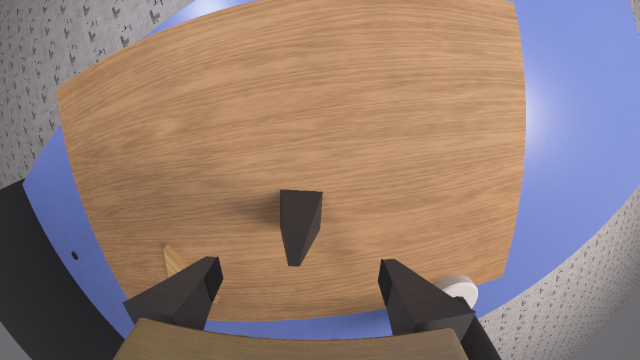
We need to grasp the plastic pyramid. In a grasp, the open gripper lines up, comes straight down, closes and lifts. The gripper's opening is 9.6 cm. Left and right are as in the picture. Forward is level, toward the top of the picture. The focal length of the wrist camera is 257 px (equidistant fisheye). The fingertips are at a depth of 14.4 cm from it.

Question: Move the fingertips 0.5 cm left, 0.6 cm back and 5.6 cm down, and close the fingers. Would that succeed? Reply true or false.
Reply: true

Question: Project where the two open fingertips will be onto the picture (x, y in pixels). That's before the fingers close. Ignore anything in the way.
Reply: (238, 231) and (357, 233)

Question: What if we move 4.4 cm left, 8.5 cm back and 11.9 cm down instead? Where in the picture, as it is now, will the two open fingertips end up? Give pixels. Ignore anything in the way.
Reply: (230, 262) and (310, 265)

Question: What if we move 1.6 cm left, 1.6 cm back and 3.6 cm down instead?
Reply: (220, 254) and (345, 258)

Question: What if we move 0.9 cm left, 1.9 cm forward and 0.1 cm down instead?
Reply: (201, 239) and (366, 243)

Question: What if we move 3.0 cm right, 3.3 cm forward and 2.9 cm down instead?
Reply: (271, 201) and (417, 201)

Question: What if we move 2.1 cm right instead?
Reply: (253, 270) and (411, 268)

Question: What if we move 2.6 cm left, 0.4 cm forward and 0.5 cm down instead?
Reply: (186, 254) and (336, 261)

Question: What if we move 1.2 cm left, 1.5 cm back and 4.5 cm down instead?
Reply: (228, 247) and (350, 250)

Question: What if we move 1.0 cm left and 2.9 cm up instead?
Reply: (189, 297) and (371, 305)
